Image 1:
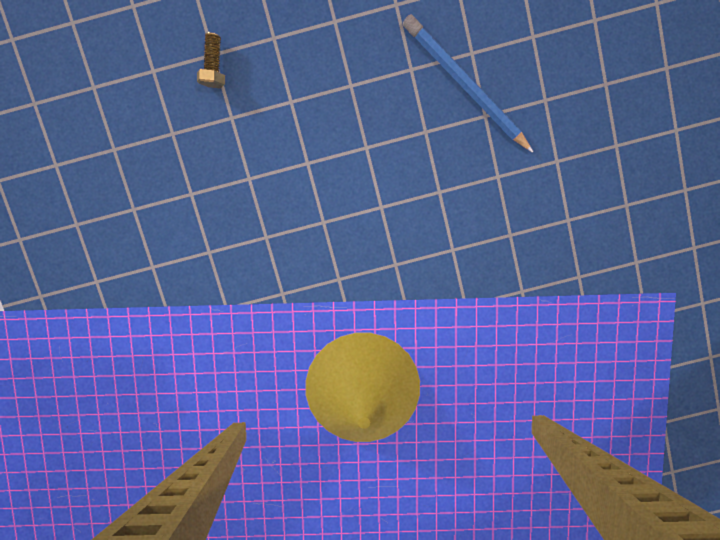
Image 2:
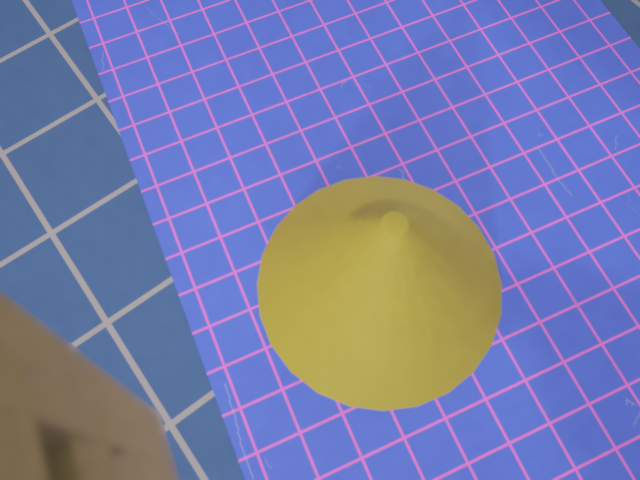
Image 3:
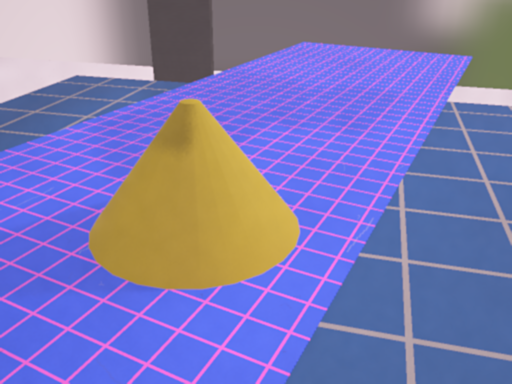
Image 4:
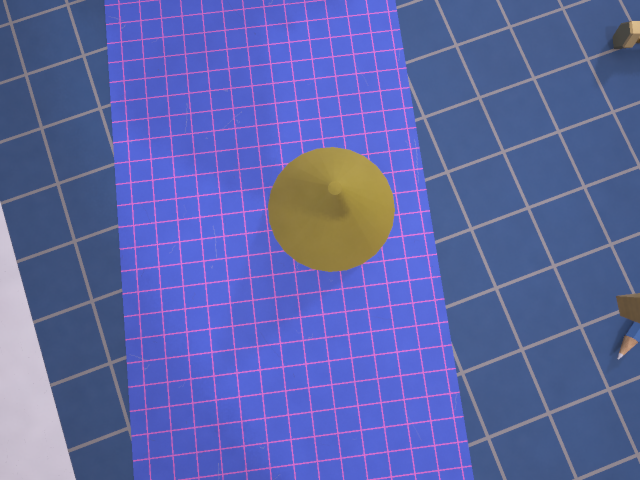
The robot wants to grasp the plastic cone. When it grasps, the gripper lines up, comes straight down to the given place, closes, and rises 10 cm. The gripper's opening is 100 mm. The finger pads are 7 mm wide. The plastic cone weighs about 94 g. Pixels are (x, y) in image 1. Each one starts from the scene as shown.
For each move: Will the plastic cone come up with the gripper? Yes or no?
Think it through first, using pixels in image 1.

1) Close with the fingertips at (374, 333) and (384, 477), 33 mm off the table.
Way in: clear.
The fingers overlap it by 14 mm from their tips.
They meet a corner or a slope.
That's too steep for friction to hold.
Answer: No

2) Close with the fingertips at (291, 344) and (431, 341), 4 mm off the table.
Way in: clear.
The fingers overlap it by 9 mm from their tips.
They meet a corner or a slope.
That's too steep for friction to hold.
Answer: No
